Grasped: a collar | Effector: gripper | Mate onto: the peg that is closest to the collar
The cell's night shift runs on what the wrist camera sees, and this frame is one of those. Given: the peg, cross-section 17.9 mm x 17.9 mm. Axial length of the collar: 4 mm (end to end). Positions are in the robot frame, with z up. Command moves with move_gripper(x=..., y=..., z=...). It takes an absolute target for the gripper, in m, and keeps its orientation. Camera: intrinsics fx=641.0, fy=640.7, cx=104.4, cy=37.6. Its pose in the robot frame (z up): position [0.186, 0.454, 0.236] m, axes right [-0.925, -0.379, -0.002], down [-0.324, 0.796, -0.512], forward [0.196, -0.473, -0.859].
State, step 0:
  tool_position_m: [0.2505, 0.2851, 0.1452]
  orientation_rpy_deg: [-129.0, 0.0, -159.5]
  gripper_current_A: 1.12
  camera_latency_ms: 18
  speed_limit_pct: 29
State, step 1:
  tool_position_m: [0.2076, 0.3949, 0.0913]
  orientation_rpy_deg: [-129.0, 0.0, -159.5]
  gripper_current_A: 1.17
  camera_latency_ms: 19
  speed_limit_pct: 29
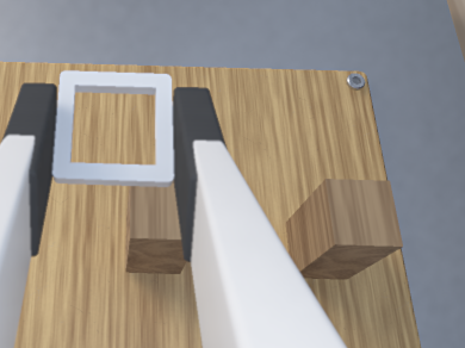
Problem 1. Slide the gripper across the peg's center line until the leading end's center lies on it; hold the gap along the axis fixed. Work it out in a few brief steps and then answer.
Now at [0.2076, 0.3949, 0.0913]
Move by [-0.0166, 0.0047, 0.0000]
x: 0.2076 - 0.0166 = 0.1910
y: 0.3949 + 0.0047 = 0.3996
z: 0.0913 + 0.0000 = 0.0913
Answer: move_gripper(x=0.1910, y=0.3996, z=0.0913)
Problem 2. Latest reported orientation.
[-129.0, 0.0, -159.5]
